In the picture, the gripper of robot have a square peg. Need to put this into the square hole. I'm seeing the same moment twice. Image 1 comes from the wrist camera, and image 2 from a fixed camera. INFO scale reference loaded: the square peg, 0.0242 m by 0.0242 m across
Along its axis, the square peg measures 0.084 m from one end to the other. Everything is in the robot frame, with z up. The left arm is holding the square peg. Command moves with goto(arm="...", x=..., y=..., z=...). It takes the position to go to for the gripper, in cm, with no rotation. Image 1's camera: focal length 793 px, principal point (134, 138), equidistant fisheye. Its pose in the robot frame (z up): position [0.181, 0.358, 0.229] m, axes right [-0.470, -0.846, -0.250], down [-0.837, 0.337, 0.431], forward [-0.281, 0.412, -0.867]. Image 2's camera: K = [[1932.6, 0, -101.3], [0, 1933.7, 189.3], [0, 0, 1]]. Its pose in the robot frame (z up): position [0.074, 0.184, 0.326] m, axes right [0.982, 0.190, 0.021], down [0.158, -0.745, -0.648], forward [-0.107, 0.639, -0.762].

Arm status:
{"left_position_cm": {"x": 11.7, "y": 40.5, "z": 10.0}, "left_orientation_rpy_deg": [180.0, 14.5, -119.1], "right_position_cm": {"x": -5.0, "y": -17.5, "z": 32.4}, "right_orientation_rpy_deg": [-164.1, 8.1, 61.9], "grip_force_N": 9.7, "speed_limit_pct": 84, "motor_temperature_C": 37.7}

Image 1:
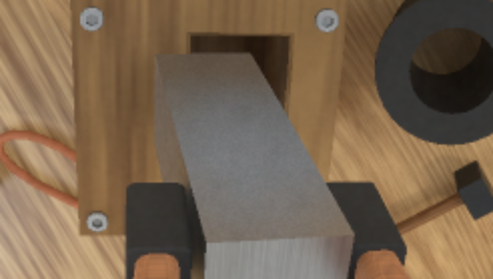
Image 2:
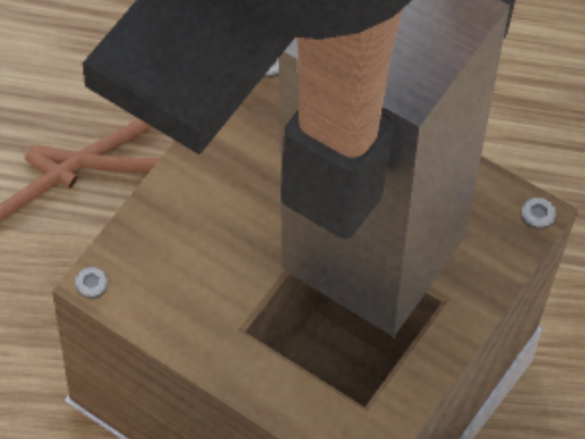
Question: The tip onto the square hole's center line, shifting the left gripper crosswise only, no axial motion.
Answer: goto(arm="left", x=11.3, y=39.6, z=9.7)
